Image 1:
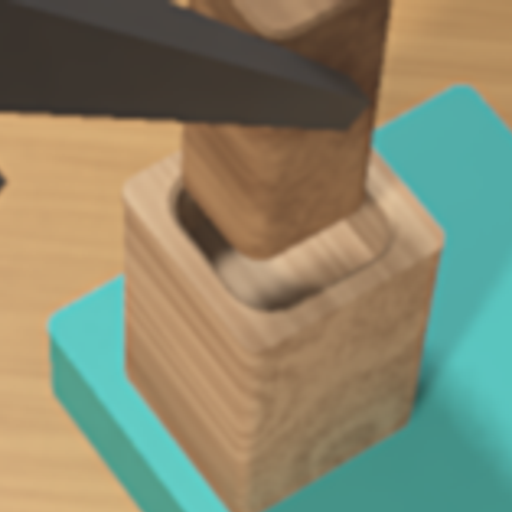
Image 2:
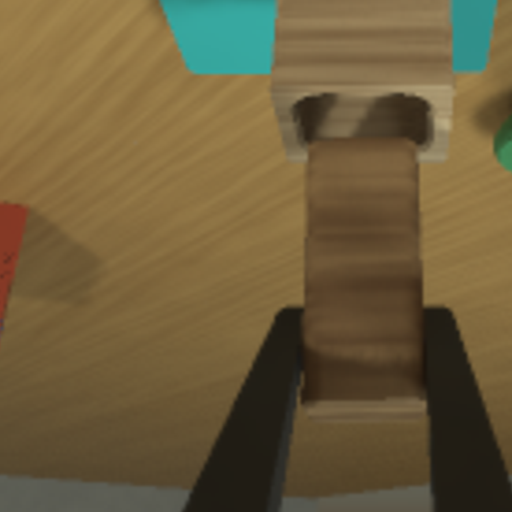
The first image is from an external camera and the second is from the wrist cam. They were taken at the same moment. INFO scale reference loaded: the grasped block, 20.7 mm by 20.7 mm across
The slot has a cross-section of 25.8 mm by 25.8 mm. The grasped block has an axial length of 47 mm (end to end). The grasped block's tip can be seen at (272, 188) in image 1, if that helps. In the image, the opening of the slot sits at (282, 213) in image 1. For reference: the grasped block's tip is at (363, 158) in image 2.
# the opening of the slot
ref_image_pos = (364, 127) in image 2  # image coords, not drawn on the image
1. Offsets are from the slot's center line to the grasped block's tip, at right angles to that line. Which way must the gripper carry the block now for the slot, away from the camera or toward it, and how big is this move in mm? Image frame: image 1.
Away from the camera, 1.4 mm.
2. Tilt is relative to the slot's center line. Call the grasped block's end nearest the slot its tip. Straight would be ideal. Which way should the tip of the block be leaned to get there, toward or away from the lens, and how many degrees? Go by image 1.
Away from the lens, 2°
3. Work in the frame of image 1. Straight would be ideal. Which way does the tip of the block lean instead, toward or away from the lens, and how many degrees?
Toward the lens, 2°
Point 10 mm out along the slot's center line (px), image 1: (286, 172)
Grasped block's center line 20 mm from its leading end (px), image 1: (280, 95)
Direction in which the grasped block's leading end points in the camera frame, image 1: [0.01, 0.41, 0.91]
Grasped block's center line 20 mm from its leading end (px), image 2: (364, 258)
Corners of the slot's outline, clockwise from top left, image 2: (293, 96), (430, 95), (427, 155), (306, 155)
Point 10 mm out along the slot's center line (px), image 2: (363, 173)
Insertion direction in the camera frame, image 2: [0.00, -0.87, 0.49]
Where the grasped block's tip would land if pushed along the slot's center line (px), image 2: (364, 122)
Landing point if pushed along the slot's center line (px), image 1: (269, 221)
